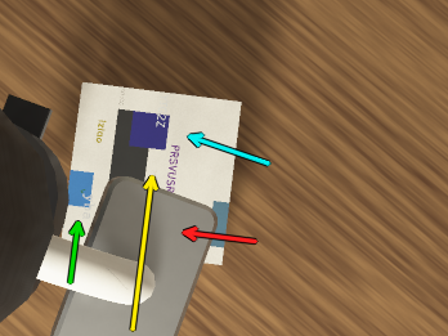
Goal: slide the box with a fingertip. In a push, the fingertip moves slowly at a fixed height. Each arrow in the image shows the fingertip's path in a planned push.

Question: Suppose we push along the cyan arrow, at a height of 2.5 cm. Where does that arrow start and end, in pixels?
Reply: From [268, 163] to [190, 136]

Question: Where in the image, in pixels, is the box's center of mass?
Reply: [153, 176]

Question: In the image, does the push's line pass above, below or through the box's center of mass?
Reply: Above it

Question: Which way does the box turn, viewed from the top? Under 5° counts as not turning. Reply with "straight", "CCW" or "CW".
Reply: CCW
